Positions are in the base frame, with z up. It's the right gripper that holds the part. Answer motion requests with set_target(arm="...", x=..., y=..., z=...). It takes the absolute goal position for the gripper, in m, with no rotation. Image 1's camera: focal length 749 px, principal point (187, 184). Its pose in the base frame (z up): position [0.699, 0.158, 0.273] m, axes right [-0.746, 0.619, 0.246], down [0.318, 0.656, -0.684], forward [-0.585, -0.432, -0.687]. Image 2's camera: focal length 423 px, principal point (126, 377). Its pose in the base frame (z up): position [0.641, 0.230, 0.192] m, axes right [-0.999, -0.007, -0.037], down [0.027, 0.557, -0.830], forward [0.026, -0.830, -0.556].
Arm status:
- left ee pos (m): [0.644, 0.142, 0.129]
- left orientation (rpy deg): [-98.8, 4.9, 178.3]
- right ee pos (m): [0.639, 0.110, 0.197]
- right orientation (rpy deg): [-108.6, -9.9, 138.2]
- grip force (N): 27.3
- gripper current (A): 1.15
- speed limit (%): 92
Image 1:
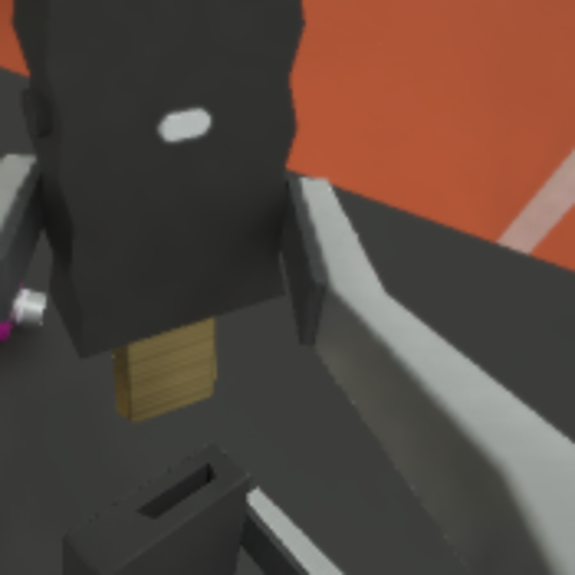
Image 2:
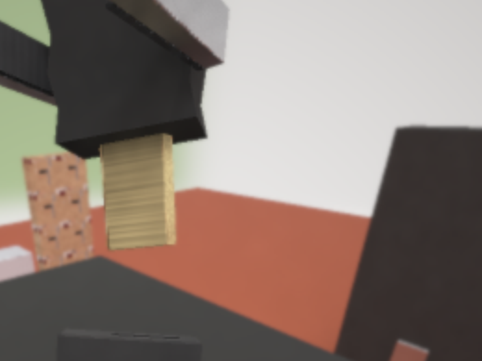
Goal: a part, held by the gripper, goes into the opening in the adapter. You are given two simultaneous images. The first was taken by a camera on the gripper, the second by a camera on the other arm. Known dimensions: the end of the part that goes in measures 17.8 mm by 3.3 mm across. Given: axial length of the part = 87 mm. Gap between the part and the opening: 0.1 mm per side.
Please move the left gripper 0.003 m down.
set_target(arm="left", x=0.644, y=0.142, z=0.126)
